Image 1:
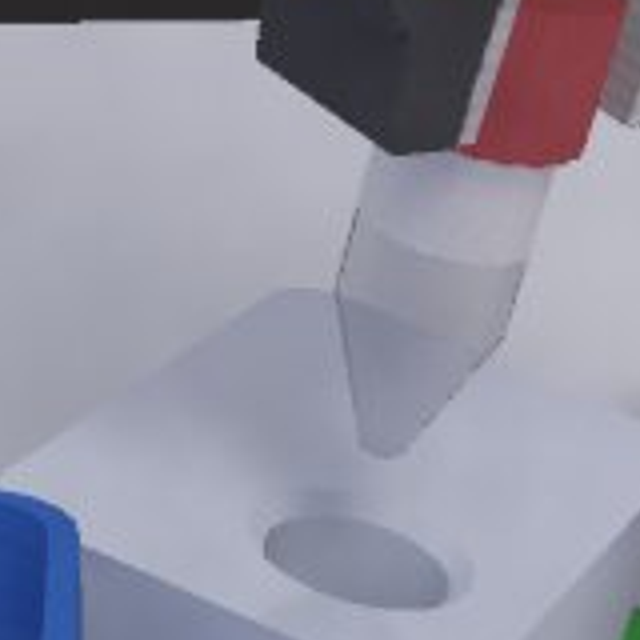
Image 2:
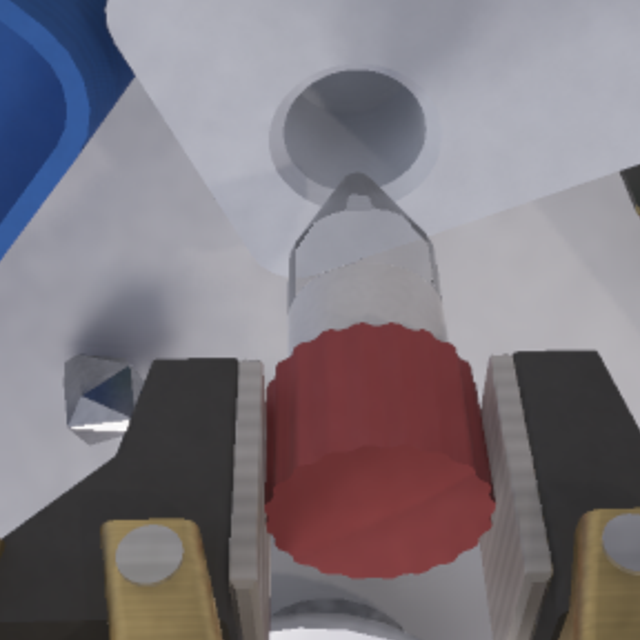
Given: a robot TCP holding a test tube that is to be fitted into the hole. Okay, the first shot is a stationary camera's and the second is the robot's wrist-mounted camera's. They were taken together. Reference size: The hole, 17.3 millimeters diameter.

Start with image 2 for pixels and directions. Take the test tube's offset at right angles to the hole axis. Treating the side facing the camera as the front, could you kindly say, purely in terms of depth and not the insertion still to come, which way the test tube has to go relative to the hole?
Toward the back
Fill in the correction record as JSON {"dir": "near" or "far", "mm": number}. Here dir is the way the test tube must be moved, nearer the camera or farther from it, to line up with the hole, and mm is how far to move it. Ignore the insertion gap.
{"dir": "far", "mm": 0.8}
